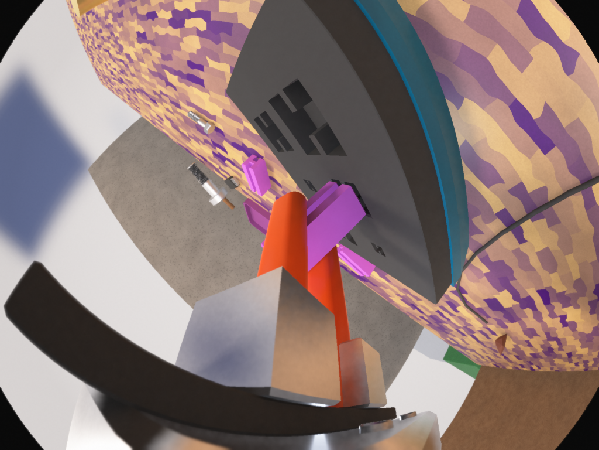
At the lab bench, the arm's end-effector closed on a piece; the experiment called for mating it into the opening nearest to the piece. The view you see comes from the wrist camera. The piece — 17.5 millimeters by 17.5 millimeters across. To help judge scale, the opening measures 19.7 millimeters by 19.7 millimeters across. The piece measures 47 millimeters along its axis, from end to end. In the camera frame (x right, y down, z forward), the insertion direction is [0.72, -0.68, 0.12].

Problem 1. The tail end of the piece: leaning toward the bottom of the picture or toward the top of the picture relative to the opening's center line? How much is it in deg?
0°
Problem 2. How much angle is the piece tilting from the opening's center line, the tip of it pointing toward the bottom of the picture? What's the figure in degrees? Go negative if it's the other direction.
0
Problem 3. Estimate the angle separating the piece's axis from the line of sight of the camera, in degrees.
68°
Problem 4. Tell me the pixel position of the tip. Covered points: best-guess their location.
(348, 196)
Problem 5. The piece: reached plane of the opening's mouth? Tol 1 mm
Yes
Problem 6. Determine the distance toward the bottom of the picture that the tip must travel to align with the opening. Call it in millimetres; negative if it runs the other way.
1.0
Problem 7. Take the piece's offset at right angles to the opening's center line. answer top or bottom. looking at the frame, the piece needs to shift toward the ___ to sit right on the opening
bottom
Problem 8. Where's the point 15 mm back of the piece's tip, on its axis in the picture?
(327, 216)
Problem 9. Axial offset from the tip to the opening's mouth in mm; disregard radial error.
0.2 mm
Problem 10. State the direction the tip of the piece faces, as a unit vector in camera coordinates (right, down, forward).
[0.73, -0.67, 0.12]
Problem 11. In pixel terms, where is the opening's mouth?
(349, 197)
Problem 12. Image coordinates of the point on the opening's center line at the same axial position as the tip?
(349, 197)
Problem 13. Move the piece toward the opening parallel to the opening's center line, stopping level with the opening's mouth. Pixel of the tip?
(348, 195)
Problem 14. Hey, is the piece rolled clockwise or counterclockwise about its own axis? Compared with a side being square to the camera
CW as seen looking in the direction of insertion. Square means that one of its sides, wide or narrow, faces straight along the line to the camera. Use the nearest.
Clockwise
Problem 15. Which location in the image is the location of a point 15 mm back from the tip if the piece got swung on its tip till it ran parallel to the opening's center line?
(327, 216)
